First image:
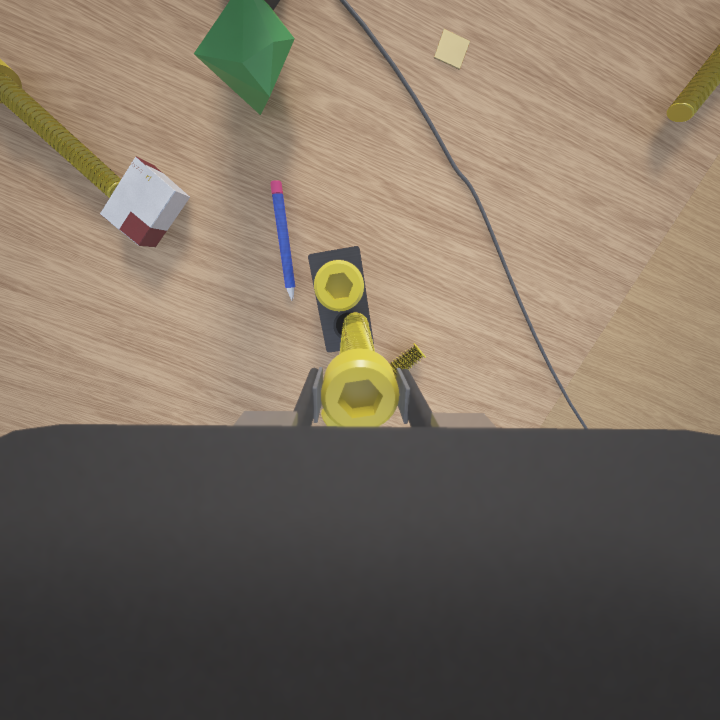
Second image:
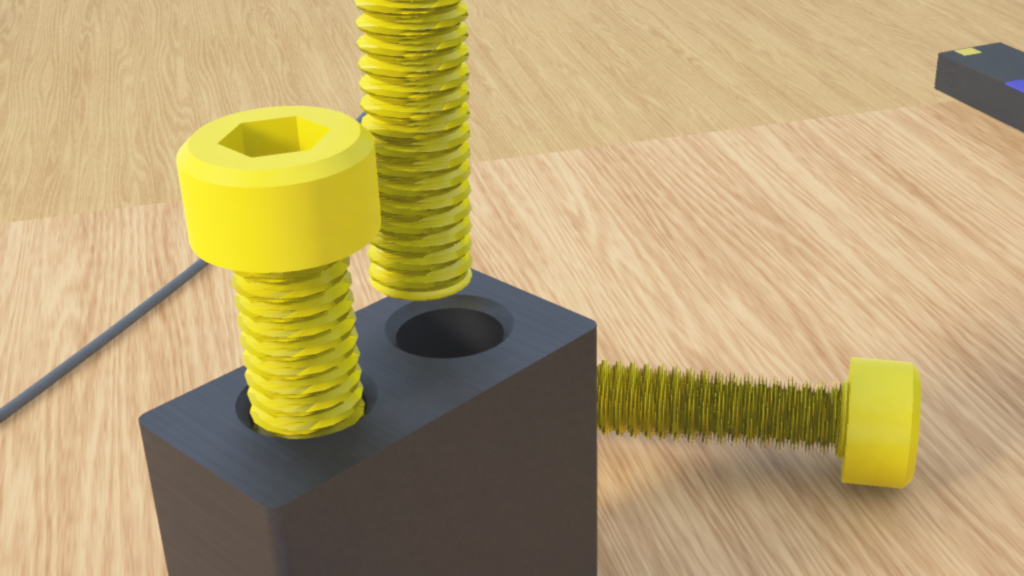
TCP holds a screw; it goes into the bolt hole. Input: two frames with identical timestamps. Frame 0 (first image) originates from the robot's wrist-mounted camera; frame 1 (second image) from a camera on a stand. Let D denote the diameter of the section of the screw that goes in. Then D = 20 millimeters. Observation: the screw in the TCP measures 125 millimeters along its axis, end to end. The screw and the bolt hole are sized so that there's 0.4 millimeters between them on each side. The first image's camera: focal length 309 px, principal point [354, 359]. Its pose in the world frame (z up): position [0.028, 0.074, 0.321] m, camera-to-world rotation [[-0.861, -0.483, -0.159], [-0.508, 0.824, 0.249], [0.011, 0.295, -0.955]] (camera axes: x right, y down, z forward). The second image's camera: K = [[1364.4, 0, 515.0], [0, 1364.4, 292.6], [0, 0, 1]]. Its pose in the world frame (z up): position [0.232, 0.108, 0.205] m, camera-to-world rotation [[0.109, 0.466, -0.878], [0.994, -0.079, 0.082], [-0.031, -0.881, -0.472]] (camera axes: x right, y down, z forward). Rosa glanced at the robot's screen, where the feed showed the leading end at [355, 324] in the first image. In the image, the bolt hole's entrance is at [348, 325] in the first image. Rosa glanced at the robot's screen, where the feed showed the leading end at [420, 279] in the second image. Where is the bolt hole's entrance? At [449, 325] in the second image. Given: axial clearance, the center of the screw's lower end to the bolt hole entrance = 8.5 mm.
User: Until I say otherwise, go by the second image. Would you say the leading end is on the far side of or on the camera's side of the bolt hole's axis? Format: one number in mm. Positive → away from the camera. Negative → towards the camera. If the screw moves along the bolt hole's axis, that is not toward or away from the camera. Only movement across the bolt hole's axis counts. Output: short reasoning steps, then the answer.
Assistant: Leading end at [420, 279], bolt hole at [449, 325]
Gap along the axis ≈ 8.5 mm
Pushed straight in, it lands at [423, 318]
Its miss has a component of 8.2 px away from the camera
Scale that way ≈ 2.55 px/mm
Offset = 8.2 / 2.55 = 3.2 mm
Answer: 3.2
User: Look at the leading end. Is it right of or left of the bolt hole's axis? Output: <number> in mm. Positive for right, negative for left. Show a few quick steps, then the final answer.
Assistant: Leading end at [420, 279], bolt hole at [449, 325]
Gap along the axis ≈ 8.5 mm
Pushed straight in, it lands at [423, 318]
Its miss has a component of 25.4 px left
Scale that way ≈ 5.24 px/mm
Offset = 25.4 / 5.24 = 4.8 mm
Answer: -4.8
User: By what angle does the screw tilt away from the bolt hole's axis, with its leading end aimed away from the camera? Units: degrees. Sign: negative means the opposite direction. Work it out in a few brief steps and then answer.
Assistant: Leading end at [420, 279]
50 mm back along its center line: [412, 19]
If it were straight, that would be at [402, 21]
The difference has a component of 2.1 px away from the camera
At about 1.7 px/mm, that's 2.1 / 1.7 = 1.2 mm
Its tail end leans asin(1.2 / 50) = 1° that way, so its leading end points towards the camera
Answer: -1
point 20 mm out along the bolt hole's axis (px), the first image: [348, 331]
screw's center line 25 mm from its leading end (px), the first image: [356, 333]
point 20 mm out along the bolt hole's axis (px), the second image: [443, 230]
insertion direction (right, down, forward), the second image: [0.03, 0.88, 0.47]
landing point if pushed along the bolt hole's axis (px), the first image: [355, 322]
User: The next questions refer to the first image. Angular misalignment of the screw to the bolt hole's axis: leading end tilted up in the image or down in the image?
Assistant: up
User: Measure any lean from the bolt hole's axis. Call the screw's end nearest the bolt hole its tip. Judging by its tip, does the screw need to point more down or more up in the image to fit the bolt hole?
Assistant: down
